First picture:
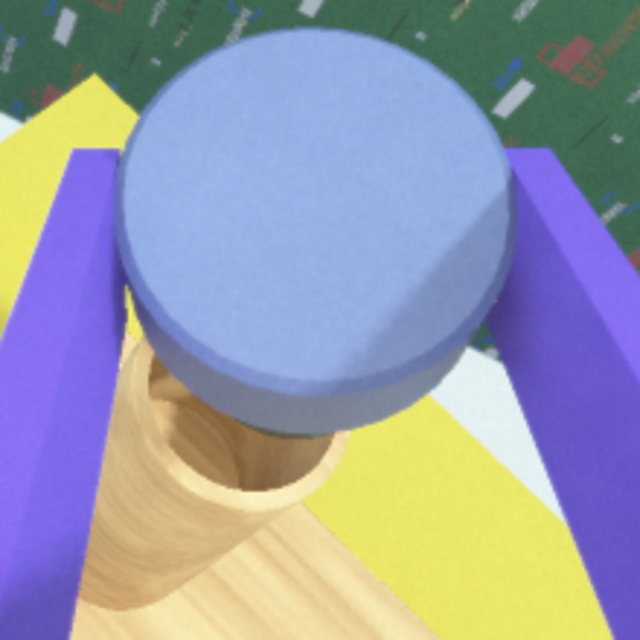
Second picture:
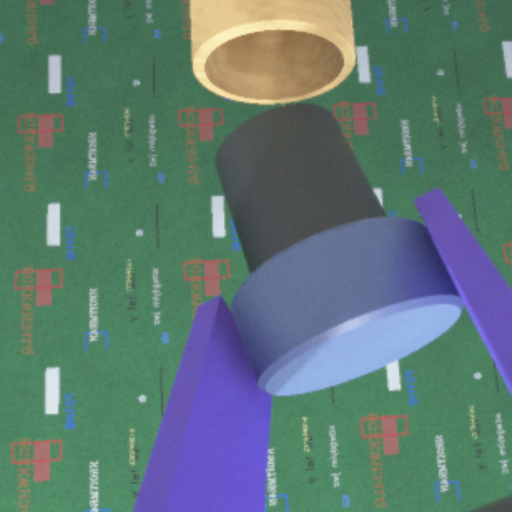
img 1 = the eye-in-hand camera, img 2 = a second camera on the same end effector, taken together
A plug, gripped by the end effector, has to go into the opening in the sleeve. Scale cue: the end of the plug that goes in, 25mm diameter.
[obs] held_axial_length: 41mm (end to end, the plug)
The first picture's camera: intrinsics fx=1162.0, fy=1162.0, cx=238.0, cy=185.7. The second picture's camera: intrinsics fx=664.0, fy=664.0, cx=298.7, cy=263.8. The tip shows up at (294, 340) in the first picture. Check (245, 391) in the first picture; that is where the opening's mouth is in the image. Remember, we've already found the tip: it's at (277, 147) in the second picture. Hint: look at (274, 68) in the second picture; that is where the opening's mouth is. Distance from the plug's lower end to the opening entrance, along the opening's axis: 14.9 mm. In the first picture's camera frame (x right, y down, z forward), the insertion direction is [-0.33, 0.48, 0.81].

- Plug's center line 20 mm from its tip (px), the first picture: (303, 280)
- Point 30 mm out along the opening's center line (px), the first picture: (339, 295)
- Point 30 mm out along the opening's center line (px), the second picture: (285, 225)
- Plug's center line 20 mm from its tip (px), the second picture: (316, 240)
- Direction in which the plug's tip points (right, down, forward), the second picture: [-0.35, -0.86, 0.37]
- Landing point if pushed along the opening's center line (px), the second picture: (272, 71)
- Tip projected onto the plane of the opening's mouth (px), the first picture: (252, 384)
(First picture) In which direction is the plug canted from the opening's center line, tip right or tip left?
Right
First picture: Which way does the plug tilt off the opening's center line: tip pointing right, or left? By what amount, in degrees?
19° right
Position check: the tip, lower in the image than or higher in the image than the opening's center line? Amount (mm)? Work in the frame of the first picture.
1.1 mm higher
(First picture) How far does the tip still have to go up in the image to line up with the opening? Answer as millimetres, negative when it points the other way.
-1.1
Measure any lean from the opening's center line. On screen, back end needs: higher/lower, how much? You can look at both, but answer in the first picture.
Higher, 5°
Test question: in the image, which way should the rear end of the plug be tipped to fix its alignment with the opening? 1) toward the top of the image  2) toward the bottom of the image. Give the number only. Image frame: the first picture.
1
